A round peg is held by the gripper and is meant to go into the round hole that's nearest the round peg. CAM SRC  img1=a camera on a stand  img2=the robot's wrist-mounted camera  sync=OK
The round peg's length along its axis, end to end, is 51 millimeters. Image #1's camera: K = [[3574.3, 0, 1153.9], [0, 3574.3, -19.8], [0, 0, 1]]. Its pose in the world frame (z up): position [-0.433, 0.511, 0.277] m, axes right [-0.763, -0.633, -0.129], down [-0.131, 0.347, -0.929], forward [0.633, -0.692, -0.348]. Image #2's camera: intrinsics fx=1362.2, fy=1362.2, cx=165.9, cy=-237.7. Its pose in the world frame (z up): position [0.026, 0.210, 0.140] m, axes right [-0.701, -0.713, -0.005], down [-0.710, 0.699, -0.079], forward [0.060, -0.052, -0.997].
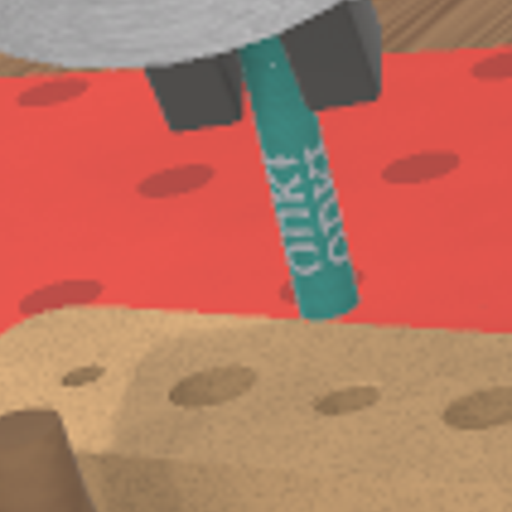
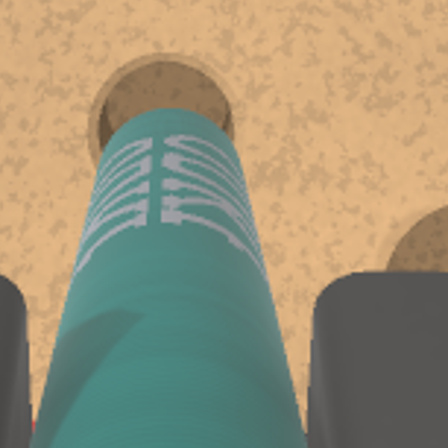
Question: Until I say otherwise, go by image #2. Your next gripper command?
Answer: It's lined up and straight, so guide it straight in.
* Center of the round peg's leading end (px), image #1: (329, 307)
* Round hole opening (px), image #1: (348, 396)
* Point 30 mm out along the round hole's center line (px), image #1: (308, 224)
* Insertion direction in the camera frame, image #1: [0.13, 0.93, 0.35]
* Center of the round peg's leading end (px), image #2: (170, 182)
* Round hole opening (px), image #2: (166, 132)
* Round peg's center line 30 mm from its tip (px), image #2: (169, 349)
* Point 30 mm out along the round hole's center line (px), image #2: (163, 240)
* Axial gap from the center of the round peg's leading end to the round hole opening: 15.8 mm
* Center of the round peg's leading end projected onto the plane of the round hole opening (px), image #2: (170, 134)
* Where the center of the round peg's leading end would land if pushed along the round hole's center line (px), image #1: (350, 396)
